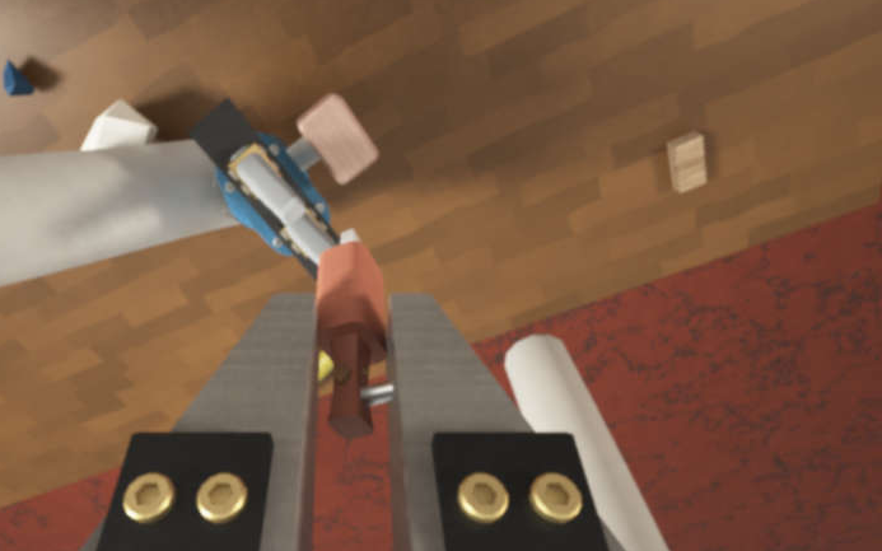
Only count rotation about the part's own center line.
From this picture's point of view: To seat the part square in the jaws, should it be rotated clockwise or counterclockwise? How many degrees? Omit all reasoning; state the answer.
Clockwise, 25.6 deg
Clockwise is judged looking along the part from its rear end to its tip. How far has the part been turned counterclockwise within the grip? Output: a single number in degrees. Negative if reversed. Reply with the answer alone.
25.6
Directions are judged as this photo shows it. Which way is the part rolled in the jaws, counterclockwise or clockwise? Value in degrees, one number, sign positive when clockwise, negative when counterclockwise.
-25.6
